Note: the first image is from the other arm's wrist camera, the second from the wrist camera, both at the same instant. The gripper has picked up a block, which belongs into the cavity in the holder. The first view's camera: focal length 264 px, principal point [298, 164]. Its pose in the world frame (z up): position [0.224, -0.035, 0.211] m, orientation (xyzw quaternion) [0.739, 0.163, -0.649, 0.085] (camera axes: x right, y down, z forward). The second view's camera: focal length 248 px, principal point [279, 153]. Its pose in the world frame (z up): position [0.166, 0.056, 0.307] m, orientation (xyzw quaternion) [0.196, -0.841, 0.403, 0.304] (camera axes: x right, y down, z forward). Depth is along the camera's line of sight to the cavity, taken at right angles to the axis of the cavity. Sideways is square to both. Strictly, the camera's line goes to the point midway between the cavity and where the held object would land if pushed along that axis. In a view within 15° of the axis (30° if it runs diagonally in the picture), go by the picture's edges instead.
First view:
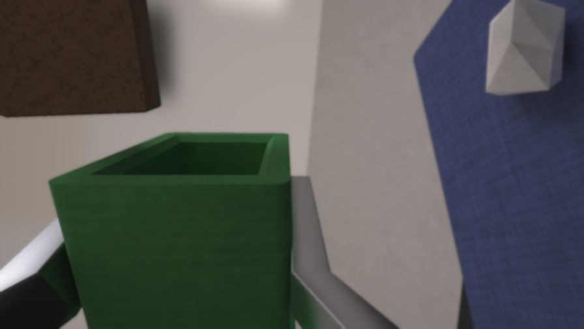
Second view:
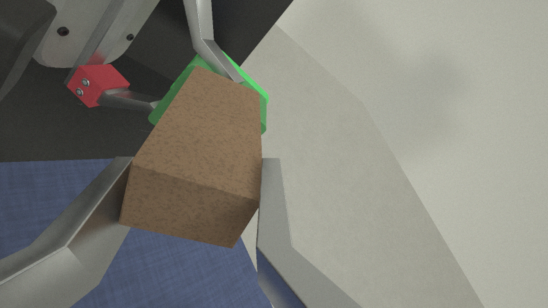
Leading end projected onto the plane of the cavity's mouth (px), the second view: [224, 90]
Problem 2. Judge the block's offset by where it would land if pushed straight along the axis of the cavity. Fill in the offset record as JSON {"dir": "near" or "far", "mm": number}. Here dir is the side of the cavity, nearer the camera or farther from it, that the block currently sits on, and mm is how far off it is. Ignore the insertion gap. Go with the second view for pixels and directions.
{"dir": "near", "mm": 22}
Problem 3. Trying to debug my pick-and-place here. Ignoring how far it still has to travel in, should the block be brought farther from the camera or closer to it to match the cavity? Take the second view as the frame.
Farther
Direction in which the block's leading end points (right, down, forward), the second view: [-0.08, -0.57, 0.81]
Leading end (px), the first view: [104, 110]
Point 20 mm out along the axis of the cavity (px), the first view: [202, 67]
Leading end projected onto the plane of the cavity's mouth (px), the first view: [112, 154]
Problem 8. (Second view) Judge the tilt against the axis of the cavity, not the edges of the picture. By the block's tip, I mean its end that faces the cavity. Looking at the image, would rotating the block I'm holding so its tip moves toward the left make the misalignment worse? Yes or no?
Yes
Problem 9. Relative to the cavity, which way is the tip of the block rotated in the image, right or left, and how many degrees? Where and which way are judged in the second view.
Left, 2 degrees
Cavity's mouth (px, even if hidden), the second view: [208, 124]
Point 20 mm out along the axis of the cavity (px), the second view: [200, 144]
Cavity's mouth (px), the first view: [208, 149]
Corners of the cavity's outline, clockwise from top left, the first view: [107, 171], [180, 135], [267, 136], [255, 171]
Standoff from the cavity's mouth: 10 mm
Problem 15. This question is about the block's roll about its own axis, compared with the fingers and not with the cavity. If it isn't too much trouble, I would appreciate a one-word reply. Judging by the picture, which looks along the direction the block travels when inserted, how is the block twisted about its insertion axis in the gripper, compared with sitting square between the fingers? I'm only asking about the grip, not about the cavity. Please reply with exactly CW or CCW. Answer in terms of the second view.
CW
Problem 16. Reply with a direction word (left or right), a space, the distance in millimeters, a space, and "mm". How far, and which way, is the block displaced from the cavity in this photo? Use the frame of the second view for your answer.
right 1 mm
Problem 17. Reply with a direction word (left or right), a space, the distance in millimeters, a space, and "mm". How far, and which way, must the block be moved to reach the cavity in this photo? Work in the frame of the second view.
left 1 mm
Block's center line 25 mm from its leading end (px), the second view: [214, 124]
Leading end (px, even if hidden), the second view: [221, 98]
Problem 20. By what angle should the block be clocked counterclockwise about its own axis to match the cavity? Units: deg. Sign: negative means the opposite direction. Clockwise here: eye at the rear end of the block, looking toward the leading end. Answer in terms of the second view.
-19
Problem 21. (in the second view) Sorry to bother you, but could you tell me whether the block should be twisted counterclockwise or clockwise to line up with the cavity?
Clockwise
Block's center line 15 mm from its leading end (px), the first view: [89, 38]
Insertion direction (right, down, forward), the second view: [-0.04, -0.57, 0.82]
